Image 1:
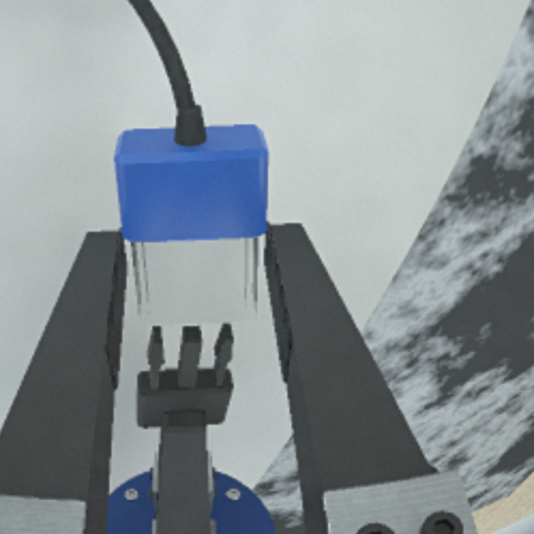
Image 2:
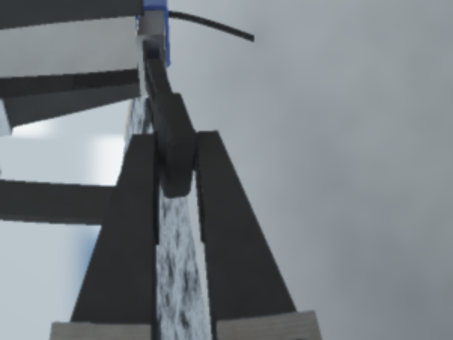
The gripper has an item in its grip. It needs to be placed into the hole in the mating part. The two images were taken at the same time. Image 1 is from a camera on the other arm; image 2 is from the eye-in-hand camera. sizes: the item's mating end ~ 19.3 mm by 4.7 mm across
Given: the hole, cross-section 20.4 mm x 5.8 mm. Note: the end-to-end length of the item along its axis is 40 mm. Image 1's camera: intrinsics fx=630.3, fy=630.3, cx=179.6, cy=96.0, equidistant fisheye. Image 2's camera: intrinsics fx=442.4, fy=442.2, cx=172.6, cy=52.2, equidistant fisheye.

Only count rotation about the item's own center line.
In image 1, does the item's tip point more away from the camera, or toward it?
toward
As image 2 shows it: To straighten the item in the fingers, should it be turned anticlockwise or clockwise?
anticlockwise
